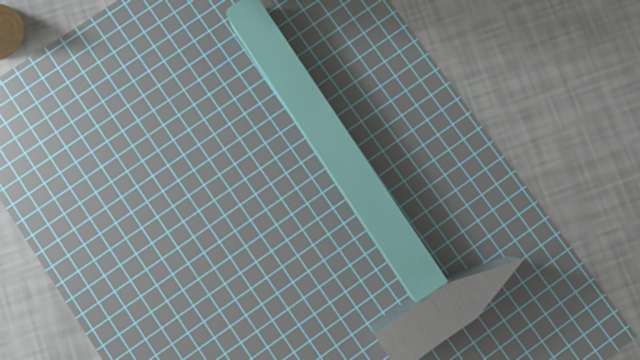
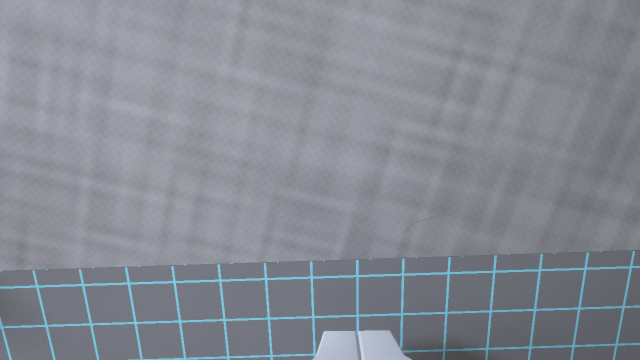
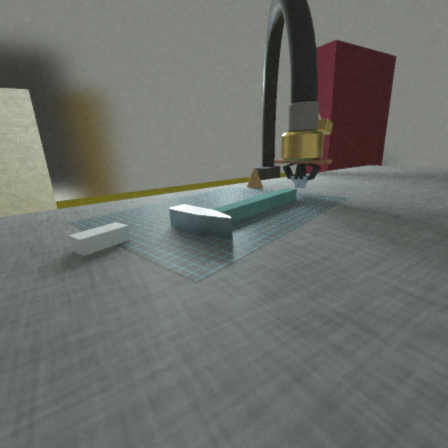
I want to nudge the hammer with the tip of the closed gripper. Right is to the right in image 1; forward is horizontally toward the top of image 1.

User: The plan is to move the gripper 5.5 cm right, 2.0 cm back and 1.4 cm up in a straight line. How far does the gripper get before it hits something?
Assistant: All the way
